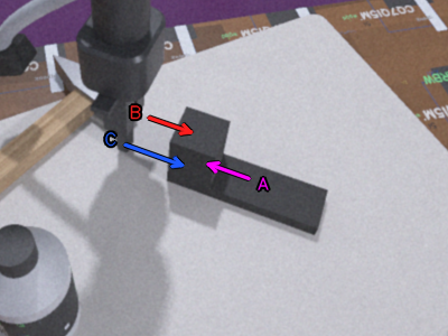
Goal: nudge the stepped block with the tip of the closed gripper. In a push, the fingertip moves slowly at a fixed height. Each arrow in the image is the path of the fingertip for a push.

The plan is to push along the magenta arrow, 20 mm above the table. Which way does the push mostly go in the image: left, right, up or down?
left

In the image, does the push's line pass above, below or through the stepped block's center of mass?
Through it

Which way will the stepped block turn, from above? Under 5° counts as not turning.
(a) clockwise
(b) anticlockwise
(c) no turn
c
